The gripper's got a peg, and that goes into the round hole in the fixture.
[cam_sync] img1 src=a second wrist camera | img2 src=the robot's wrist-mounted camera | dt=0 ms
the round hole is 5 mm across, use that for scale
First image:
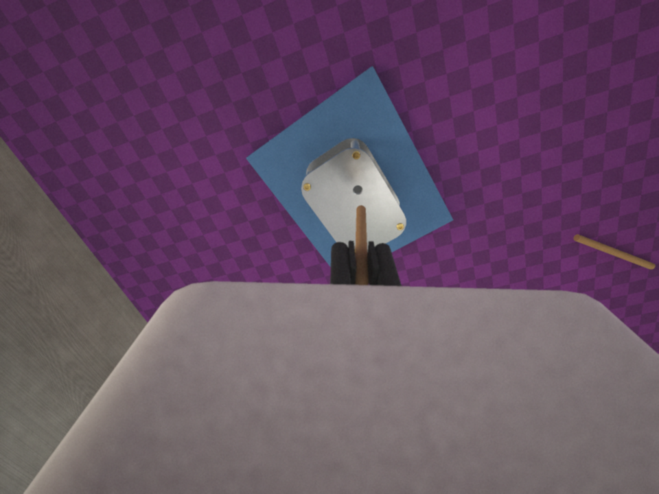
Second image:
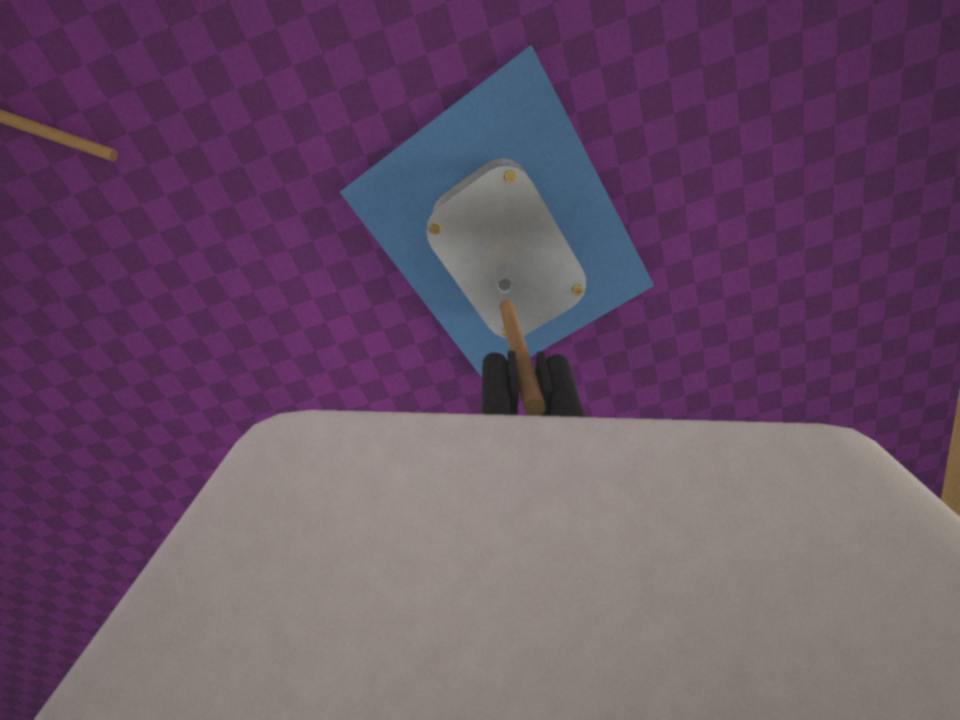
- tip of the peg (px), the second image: (506, 306)
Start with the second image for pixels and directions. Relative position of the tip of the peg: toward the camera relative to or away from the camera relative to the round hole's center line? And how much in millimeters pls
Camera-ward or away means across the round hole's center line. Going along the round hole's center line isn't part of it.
toward, 1.4 mm
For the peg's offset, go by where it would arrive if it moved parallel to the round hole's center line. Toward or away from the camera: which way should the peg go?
Away from the camera
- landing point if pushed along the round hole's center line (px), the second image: (502, 282)
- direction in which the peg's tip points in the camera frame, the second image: [-0.06, -0.46, 0.89]
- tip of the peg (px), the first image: (361, 209)
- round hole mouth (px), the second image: (504, 285)
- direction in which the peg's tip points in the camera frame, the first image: [0.07, -0.52, 0.85]
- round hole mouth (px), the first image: (357, 190)
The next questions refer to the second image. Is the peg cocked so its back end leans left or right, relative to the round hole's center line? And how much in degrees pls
right, 2.6 deg
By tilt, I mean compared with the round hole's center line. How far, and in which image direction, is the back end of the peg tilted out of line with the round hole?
2.6° to the right
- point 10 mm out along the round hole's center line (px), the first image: (358, 196)
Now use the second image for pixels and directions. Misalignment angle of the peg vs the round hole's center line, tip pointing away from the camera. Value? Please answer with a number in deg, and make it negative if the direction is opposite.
1.0
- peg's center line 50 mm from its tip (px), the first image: (361, 265)
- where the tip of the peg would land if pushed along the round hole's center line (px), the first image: (359, 192)
